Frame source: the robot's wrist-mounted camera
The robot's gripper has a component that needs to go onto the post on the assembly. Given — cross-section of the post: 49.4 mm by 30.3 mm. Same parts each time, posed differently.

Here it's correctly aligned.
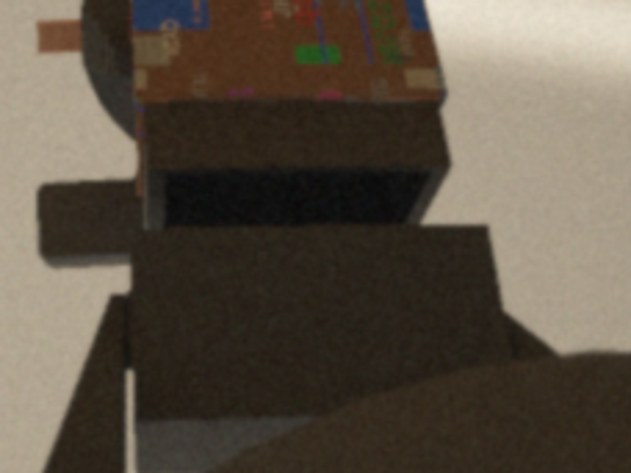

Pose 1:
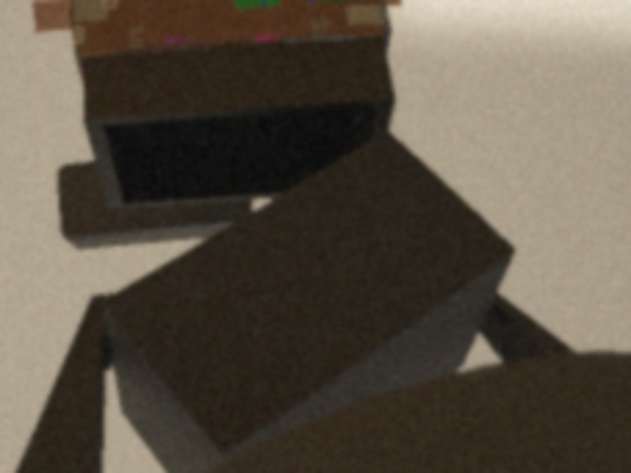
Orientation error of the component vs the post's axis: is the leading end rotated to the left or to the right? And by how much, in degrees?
left, 34°
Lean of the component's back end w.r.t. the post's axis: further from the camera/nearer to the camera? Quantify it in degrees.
nearer, 7°
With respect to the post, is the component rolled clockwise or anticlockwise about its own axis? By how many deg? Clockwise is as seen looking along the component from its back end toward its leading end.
clockwise, 6°
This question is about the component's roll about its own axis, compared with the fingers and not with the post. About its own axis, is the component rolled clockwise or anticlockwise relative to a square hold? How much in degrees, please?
anticlockwise, 3°
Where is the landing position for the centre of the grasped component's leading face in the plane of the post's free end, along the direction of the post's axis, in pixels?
x=242, y=175
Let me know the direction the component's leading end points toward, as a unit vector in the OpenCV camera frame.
[-0.53, -0.67, 0.51]

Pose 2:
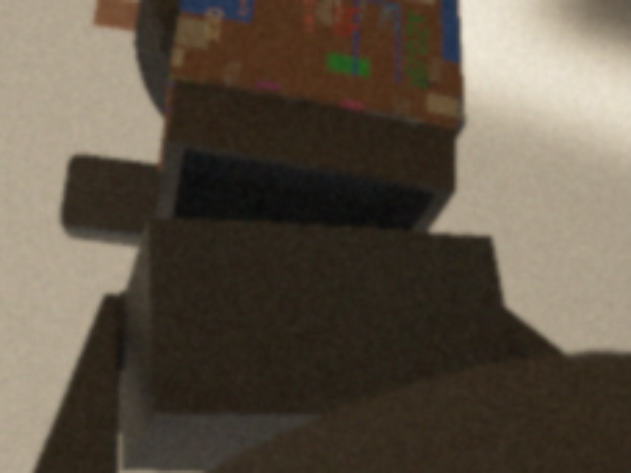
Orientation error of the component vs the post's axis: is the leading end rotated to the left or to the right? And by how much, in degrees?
left, 10°
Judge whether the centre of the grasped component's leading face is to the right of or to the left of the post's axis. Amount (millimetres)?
right, 1 mm
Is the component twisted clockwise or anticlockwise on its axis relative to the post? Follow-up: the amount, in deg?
clockwise, 5°
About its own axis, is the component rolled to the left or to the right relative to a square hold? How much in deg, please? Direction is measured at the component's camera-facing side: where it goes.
right, 8°
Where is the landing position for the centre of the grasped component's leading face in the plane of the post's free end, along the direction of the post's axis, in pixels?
x=304, y=193
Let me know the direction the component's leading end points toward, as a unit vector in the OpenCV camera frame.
[-0.01, -0.92, 0.40]
